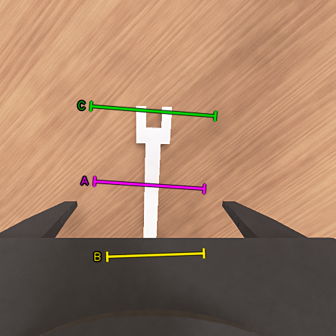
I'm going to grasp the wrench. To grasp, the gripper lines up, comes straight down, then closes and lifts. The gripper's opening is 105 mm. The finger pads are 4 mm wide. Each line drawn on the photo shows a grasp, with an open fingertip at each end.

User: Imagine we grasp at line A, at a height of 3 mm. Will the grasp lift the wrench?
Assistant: Yes
